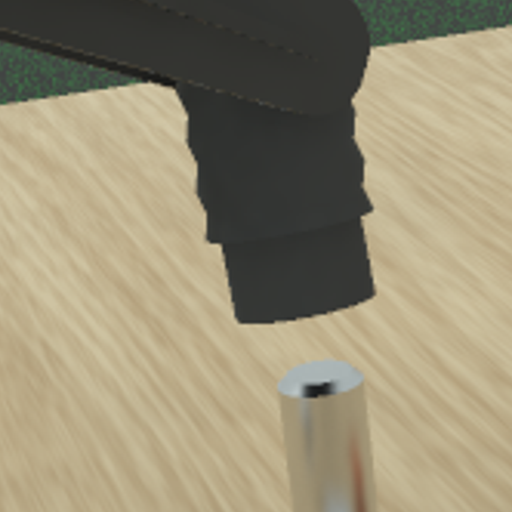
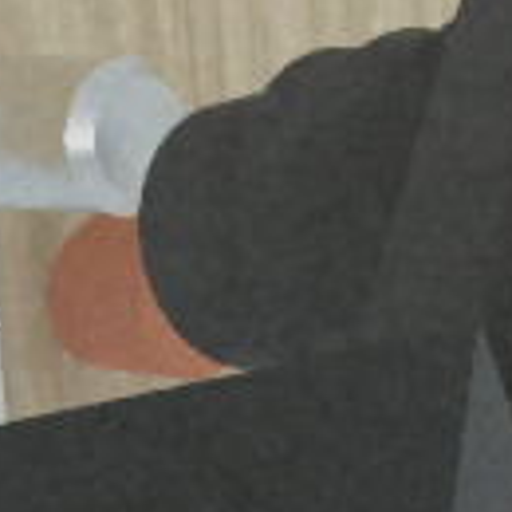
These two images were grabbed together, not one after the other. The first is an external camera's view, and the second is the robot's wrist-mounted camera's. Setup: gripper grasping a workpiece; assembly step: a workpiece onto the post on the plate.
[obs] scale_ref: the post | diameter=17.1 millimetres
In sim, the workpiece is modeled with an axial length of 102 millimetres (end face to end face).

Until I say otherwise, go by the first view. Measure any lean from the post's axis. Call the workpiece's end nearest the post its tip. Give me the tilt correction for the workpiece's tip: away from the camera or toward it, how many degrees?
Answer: Away from the camera, 10°
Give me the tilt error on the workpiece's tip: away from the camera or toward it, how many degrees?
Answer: Toward the camera, 10°
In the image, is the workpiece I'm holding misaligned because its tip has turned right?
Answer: Yes
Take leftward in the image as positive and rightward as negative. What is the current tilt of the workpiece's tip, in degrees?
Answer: -4°
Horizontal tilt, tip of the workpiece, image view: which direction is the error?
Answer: Right
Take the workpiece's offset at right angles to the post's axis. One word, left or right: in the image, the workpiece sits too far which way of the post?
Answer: left
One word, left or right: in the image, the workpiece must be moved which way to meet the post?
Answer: right
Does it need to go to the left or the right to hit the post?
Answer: right
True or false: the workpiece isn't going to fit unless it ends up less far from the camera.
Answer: False
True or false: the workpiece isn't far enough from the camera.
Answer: True
